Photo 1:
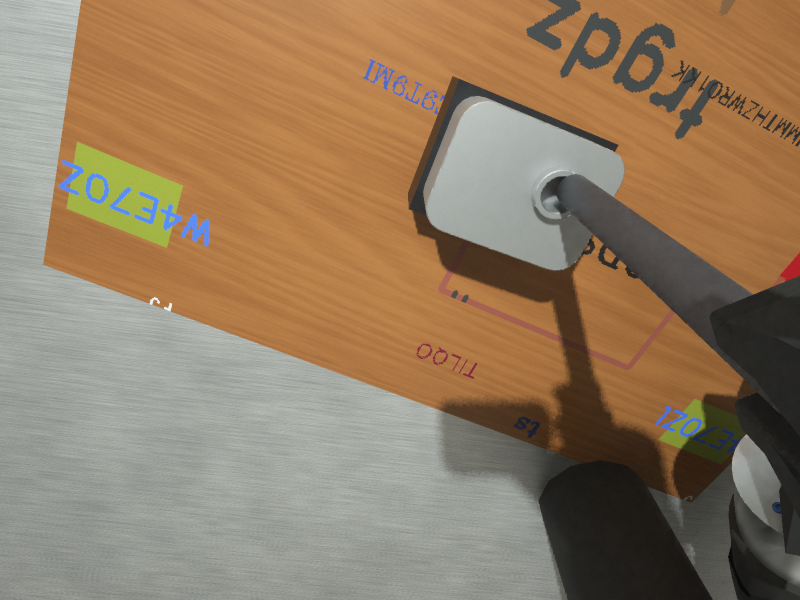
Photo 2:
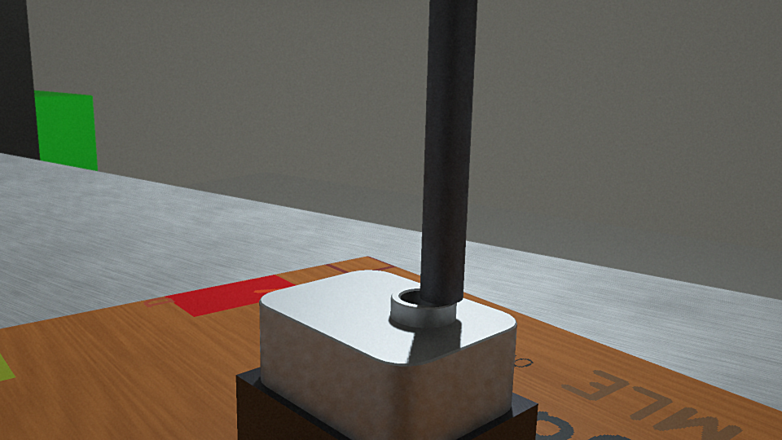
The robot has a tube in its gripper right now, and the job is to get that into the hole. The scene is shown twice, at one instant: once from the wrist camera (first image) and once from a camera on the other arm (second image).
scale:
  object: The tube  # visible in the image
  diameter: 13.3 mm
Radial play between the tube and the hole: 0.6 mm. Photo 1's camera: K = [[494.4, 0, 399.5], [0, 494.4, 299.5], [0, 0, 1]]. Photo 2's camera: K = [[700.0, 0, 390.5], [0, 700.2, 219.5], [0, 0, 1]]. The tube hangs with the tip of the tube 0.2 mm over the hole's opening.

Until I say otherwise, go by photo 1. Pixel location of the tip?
(573, 190)
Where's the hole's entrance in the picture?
(559, 195)
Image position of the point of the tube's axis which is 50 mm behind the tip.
(623, 231)
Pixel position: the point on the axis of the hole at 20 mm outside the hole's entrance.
(575, 209)
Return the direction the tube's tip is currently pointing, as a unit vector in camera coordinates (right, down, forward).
[0.00, -0.45, 0.89]
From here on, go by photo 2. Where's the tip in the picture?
(441, 296)
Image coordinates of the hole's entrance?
(423, 296)
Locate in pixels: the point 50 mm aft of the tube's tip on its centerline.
(448, 133)
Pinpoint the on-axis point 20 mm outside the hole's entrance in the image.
(426, 233)
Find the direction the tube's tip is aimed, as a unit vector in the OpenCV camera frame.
[-0.02, 0.97, 0.24]
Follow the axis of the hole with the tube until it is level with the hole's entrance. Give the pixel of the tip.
(441, 297)
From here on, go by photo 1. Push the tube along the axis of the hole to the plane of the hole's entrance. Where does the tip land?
(573, 190)
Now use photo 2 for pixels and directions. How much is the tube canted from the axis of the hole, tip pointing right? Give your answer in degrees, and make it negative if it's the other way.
0
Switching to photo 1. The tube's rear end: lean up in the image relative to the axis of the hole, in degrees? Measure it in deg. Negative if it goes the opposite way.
-1
